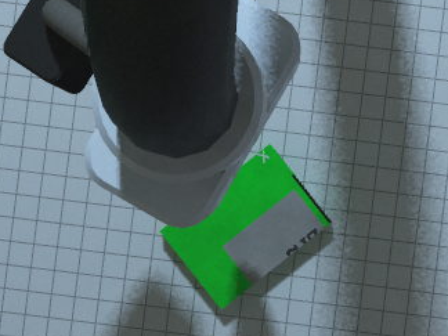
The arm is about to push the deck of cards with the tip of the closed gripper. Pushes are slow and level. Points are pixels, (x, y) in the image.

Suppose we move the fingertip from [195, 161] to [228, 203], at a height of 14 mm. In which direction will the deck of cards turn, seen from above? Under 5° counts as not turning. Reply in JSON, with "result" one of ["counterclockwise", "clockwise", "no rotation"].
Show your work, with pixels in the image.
In the image, it goes mostly down.
The center of mass is at [246, 225].
The push's line passes through the center of mass.
Pushing down, through the center of mass, slides it with almost no turn.
Answer: {"result": "no rotation"}
